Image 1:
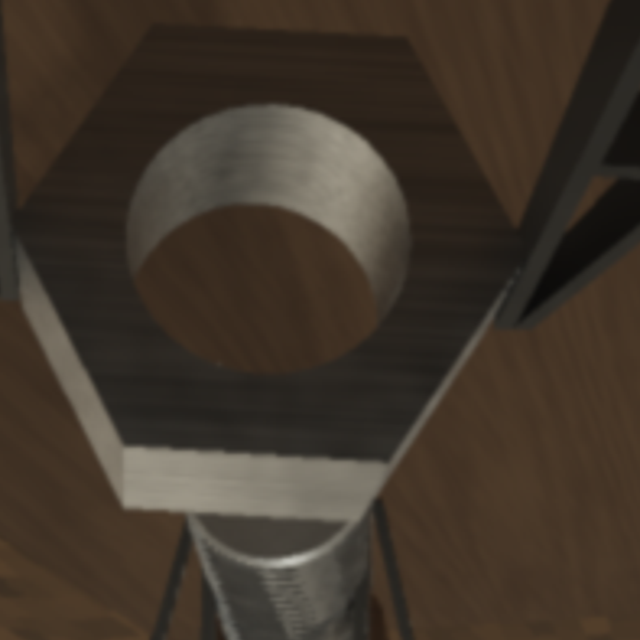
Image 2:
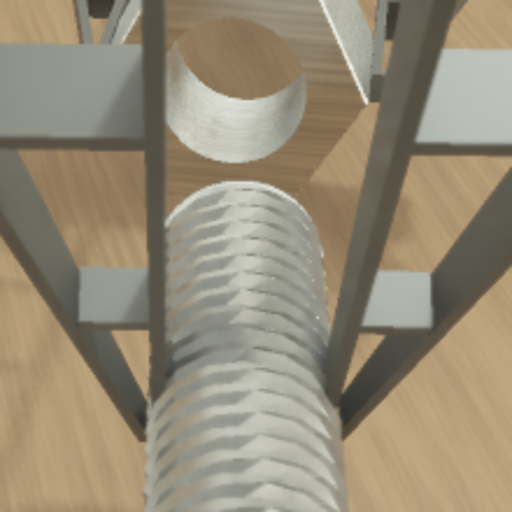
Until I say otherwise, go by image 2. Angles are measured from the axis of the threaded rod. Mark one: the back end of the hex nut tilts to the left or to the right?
right
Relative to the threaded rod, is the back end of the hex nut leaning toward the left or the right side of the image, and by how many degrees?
Toward the right side, 7.6 degrees
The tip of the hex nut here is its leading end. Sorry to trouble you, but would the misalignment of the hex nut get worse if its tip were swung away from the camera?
Yes
